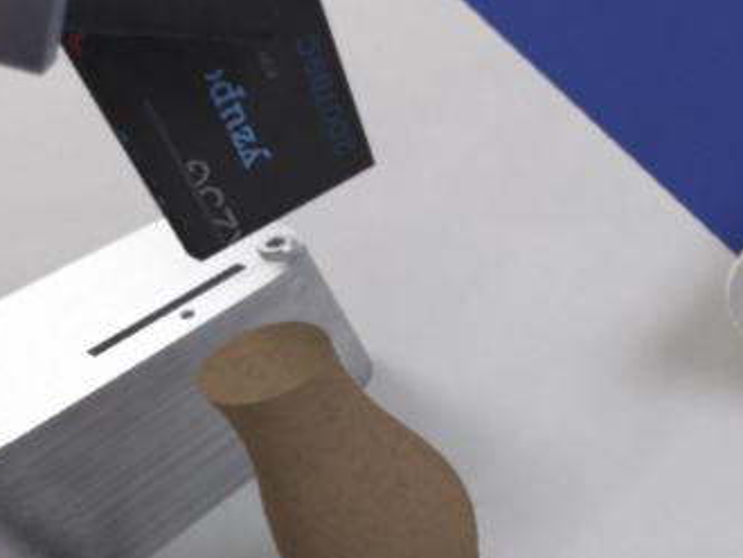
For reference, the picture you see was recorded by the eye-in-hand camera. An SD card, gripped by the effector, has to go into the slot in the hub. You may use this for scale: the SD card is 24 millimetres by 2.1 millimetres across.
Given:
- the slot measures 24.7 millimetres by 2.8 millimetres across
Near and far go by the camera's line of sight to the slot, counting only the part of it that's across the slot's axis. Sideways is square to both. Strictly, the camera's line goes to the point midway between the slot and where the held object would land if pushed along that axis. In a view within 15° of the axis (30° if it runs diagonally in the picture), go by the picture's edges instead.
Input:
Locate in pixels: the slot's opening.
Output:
(170, 307)

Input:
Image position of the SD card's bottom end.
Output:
(289, 207)

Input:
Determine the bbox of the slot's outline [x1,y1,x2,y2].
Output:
[83, 262, 248, 358]

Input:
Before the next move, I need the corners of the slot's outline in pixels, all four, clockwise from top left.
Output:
(83, 352), (237, 262), (248, 267), (95, 358)

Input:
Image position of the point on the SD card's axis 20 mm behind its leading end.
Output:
(220, 55)

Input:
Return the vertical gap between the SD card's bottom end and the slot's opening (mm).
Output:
29 mm

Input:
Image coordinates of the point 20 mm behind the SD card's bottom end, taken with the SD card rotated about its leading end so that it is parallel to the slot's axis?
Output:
(196, 45)

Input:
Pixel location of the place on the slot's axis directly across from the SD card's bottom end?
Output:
(43, 143)

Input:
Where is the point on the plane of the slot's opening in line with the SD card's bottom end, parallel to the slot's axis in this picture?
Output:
(383, 372)

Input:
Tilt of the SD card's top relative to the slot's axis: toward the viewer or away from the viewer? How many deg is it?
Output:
Toward, 9°

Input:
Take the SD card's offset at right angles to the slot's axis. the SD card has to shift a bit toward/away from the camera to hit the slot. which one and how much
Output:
away, 37 mm

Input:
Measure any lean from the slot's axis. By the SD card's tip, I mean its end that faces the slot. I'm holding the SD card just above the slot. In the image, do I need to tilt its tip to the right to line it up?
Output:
Yes

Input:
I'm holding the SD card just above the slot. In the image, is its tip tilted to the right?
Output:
No

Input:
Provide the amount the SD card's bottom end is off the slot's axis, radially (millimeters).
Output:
41 mm
